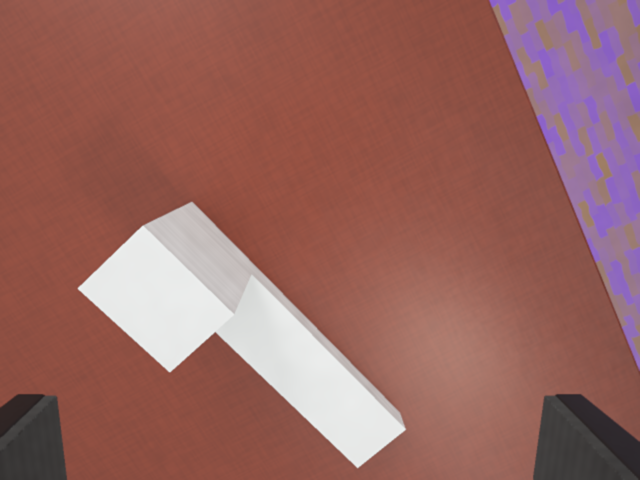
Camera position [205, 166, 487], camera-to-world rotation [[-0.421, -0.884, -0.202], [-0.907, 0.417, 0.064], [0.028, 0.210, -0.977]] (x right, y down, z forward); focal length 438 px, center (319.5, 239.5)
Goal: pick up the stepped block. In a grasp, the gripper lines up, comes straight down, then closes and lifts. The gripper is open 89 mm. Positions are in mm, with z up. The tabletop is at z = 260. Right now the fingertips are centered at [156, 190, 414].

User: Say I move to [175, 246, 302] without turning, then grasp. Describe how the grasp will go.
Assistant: It's held firmly, and lifts cleanly.

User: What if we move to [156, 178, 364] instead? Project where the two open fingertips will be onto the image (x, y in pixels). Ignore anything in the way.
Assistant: [190, 313] and [489, 314]

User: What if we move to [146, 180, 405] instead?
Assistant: [152, 433] and [574, 432]

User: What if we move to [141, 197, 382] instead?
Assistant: [135, 416] and [468, 416]

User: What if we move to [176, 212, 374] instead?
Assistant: [31, 318] and [363, 319]
